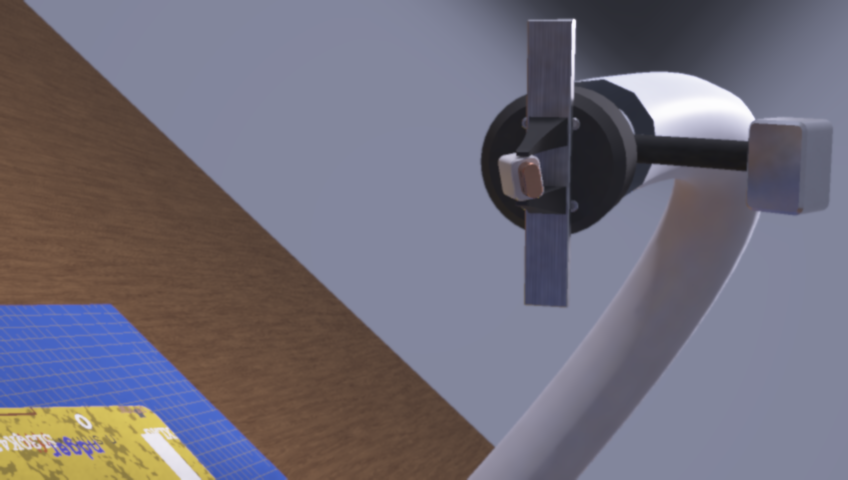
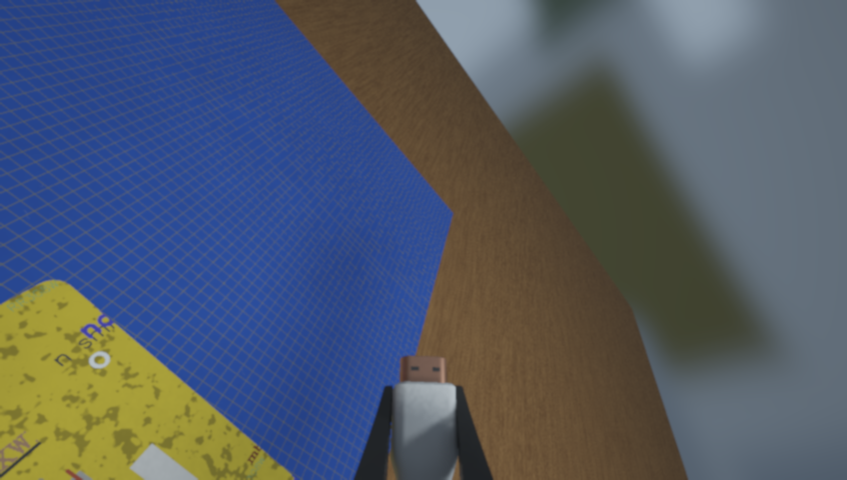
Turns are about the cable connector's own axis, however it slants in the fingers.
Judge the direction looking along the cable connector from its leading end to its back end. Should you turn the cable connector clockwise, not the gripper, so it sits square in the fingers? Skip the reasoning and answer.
Yes
